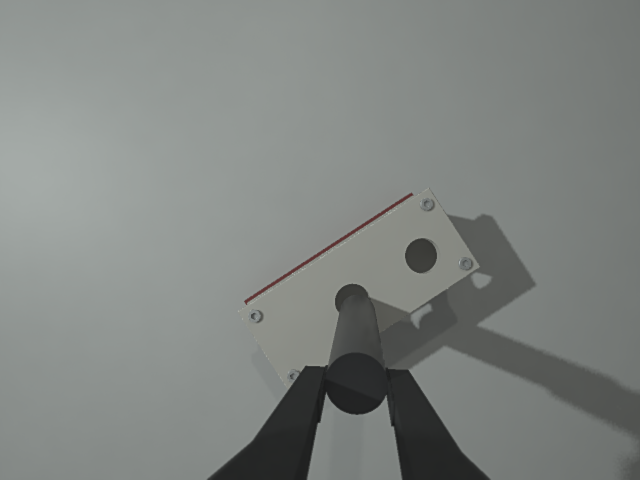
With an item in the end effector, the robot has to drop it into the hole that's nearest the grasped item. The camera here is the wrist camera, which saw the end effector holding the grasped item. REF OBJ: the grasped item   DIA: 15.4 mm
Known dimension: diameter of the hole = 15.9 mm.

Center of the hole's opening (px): (352, 301)
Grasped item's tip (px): (357, 312)
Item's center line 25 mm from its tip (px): (357, 324)
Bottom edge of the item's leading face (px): (357, 329)
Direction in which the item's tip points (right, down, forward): [0.08, -0.04, 1.00]
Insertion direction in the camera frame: [-0.03, 0.02, 1.00]
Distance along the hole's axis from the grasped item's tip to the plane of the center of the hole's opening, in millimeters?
Can't tell exactly from nearly end-on: roughly 0 to 8 mm. A look from the side would settle it.
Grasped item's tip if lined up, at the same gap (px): (353, 302)
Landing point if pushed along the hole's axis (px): (356, 311)
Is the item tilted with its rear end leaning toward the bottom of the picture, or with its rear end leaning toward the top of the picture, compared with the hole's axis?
Down
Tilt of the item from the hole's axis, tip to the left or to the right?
Right
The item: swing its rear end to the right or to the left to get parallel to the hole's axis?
Right
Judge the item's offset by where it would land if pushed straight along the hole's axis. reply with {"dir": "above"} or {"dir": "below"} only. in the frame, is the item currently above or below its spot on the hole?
{"dir": "below"}
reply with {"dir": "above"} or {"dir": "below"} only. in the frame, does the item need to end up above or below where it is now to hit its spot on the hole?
{"dir": "above"}
